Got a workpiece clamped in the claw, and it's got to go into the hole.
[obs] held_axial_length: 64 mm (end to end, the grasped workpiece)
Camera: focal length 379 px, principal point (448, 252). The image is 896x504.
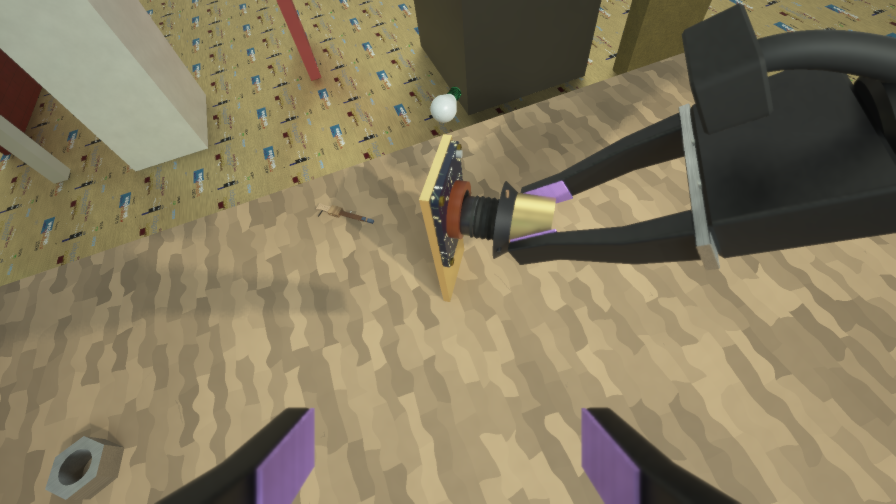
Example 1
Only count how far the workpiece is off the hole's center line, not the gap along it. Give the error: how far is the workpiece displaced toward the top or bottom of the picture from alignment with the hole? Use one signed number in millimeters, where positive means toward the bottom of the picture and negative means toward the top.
+3.5 mm
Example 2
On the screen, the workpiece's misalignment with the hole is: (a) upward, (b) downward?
(b) downward
